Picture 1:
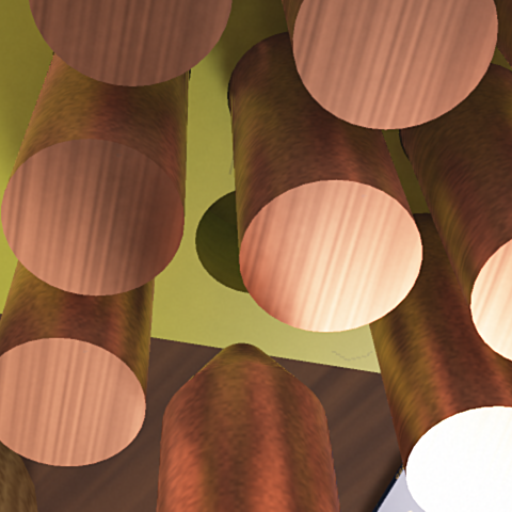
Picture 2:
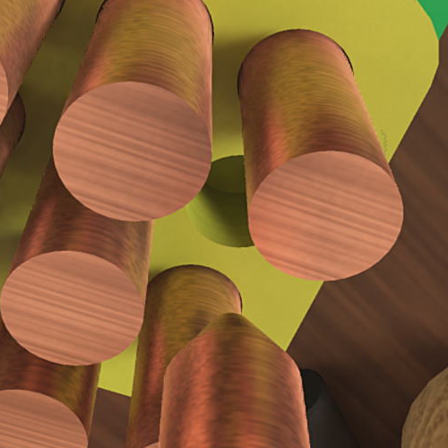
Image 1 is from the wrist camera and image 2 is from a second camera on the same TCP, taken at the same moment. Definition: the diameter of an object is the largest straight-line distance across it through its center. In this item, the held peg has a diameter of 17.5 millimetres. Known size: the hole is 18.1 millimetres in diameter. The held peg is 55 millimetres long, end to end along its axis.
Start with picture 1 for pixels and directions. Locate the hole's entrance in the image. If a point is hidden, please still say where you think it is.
(259, 241)
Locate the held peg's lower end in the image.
(241, 363)
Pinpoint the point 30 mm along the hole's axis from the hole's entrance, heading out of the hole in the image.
(273, 388)
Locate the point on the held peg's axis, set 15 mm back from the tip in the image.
(245, 462)
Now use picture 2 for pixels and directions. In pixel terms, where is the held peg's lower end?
(230, 329)
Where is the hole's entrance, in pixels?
(239, 202)
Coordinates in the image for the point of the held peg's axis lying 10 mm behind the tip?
(232, 383)
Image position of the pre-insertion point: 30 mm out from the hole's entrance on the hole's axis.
(246, 323)
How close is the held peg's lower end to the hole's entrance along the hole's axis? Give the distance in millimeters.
27.6 mm
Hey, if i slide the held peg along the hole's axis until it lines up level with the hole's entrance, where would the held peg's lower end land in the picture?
(227, 218)
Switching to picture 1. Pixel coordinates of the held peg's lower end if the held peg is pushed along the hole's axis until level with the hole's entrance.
(234, 232)
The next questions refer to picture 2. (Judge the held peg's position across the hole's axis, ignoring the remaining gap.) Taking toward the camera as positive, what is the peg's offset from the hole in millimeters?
-3.1 mm
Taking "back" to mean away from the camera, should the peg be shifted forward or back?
forward
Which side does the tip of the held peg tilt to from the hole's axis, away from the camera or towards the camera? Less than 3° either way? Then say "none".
none
